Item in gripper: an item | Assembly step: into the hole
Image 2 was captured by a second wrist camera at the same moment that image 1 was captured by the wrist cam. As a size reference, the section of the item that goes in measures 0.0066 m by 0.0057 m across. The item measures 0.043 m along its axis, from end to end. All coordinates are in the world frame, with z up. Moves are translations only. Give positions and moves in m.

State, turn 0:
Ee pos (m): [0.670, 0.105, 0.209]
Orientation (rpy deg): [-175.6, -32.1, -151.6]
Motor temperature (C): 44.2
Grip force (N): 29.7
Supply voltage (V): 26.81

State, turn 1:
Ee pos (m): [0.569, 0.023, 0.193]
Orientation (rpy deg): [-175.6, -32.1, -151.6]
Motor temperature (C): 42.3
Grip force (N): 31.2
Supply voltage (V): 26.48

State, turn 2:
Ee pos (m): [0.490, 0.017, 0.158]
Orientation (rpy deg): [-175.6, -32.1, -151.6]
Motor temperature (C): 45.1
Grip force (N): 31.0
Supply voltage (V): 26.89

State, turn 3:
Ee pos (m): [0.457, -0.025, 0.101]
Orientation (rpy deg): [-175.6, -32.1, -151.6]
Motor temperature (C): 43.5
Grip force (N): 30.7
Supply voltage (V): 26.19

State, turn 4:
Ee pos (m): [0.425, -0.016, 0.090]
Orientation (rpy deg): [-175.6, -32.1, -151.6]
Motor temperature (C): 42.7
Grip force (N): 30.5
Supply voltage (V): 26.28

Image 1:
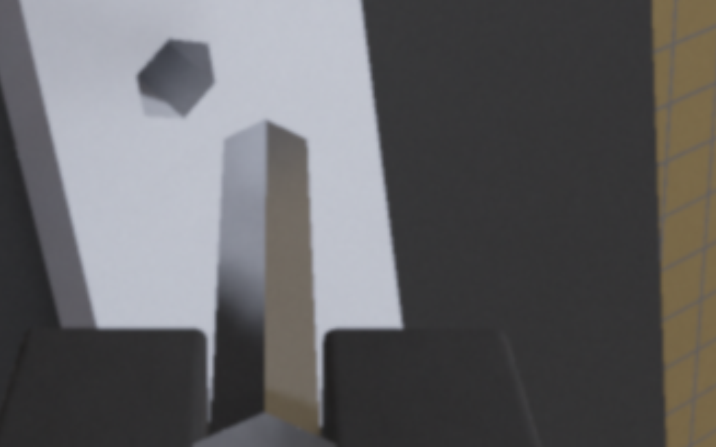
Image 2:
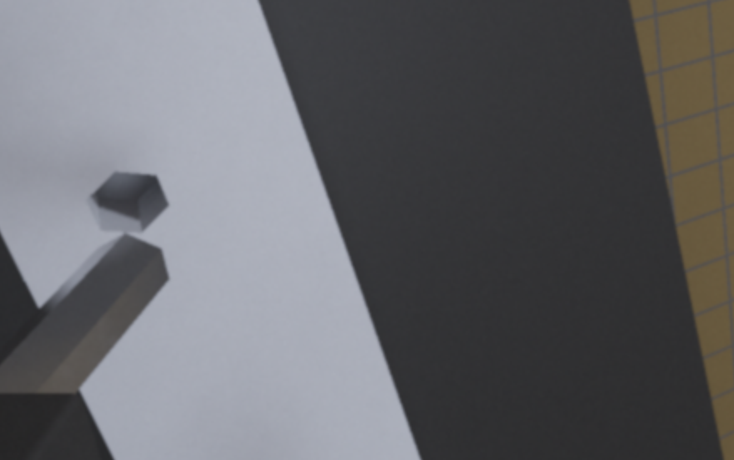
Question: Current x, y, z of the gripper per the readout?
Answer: [0.425, -0.016, 0.090]
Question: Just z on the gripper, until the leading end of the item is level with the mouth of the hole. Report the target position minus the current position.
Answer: [0.000, 0.000, -0.013]
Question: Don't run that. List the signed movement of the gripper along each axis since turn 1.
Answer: [-0.144, -0.039, -0.103]
